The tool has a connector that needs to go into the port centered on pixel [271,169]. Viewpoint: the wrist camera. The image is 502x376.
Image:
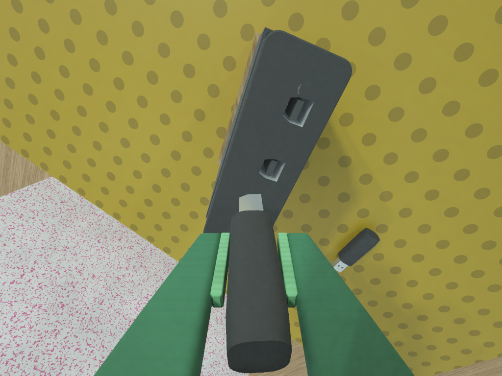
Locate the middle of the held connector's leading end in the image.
(250, 203)
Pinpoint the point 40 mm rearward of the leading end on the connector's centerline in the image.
(257, 324)
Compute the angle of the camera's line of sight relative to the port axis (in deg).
27°
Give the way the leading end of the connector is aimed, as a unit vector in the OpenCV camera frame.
[-0.05, -0.53, 0.85]
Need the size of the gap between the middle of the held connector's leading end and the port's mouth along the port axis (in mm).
9.4 mm
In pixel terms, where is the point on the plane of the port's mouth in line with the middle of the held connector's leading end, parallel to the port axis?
(250, 189)
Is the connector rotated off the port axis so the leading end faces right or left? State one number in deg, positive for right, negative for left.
-2
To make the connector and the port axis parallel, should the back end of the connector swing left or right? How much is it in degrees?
left, 2°
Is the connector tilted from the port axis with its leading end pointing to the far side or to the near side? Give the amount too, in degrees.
near side, 1°
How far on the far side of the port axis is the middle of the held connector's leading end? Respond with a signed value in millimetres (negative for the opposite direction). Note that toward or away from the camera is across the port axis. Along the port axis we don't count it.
7.7
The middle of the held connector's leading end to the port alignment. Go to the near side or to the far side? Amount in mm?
near side, 7.7 mm
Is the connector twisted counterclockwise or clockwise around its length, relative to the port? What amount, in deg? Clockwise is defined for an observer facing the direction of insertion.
counterclockwise, 20°
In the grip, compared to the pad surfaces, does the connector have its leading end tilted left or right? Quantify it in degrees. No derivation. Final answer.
left, 3°
